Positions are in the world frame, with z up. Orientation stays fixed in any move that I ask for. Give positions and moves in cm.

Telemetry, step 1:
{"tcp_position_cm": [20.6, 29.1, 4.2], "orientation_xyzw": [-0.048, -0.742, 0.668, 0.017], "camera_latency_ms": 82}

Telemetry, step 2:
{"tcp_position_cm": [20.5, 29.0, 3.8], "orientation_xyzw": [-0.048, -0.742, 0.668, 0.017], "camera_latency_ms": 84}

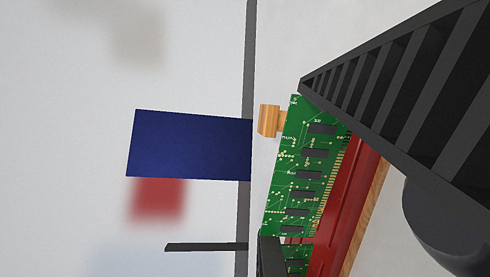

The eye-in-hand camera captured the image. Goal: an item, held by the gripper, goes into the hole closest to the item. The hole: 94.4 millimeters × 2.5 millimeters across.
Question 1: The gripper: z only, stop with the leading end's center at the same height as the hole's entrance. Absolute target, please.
[20.5, 29.0, 2.9]
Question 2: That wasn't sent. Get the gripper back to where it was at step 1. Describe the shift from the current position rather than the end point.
[0.1, 0.1, 0.4]
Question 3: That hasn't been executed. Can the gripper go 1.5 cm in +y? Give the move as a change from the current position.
[0.0, 1.5, 0.0]
